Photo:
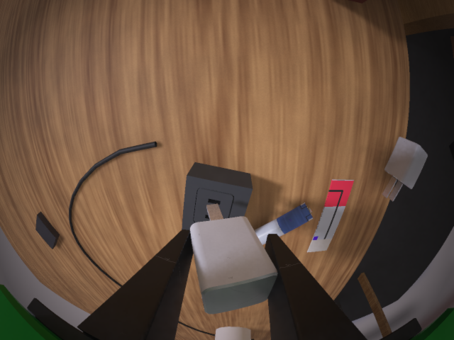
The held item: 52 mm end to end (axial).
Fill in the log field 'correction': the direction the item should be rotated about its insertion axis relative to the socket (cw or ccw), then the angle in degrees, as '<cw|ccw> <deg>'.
cw 10
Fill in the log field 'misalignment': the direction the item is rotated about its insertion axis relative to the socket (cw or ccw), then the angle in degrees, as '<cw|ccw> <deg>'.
ccw 10
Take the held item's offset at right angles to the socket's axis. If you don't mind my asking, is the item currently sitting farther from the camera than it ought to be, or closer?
closer
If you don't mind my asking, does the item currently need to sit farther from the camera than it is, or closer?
farther
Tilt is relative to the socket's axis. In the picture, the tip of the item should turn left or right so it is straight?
right
